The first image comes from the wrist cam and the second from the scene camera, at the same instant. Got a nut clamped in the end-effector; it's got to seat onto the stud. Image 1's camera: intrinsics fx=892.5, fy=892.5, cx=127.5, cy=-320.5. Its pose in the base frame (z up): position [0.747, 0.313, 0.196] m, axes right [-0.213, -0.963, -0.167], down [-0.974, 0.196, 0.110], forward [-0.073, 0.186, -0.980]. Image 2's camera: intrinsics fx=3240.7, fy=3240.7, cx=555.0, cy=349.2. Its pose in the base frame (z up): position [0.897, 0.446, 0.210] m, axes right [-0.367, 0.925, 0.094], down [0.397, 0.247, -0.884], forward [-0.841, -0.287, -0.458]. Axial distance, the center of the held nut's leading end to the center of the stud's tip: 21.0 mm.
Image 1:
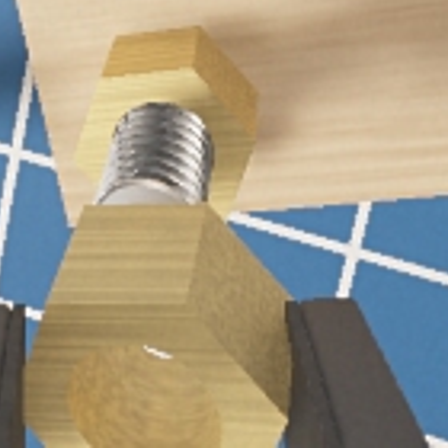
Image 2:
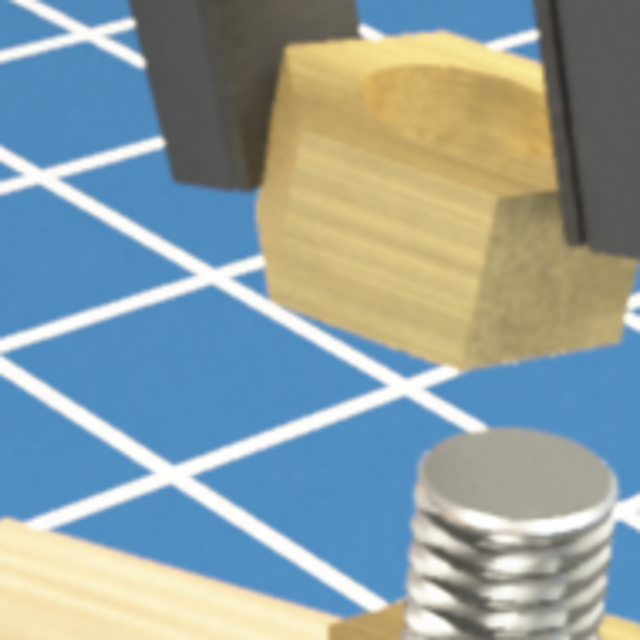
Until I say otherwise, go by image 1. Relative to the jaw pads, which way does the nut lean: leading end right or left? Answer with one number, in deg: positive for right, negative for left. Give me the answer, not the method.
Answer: 15.5
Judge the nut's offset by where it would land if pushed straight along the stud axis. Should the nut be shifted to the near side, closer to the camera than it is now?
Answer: No
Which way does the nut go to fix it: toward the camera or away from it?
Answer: Away from the camera, 8.0 mm.
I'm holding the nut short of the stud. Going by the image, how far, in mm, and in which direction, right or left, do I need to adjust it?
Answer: 5.6 mm, left
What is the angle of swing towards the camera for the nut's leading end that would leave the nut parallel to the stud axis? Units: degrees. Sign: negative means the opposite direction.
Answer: -5.2
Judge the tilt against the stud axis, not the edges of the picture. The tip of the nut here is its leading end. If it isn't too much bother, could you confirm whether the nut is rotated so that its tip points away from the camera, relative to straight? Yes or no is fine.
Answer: No
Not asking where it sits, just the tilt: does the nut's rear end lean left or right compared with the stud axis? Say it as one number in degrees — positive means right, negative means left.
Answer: -3.8
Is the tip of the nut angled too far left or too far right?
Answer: Too far right
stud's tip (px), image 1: (145, 235)
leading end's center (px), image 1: (170, 300)
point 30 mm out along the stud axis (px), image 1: (112, 392)
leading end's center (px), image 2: (434, 278)
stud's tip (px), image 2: (517, 474)
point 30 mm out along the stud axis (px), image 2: (546, 189)
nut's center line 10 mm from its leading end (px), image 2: (454, 180)
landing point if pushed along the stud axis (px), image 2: (417, 476)
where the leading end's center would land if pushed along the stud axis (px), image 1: (185, 201)
